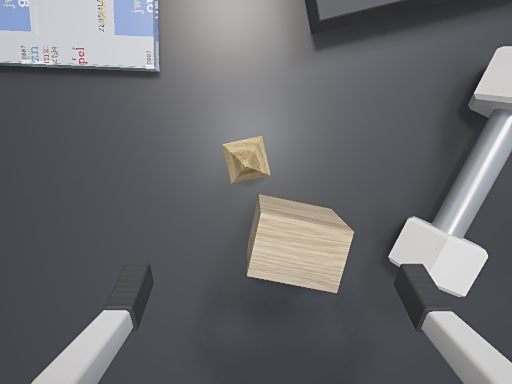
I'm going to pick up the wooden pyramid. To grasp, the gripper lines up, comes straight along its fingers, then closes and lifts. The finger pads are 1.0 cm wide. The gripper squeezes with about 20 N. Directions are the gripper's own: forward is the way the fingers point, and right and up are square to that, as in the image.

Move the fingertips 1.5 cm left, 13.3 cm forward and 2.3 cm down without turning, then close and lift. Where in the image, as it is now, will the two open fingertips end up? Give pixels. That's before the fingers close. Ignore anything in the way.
(182, 169) and (305, 171)

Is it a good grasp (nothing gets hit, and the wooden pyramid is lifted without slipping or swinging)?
Yes
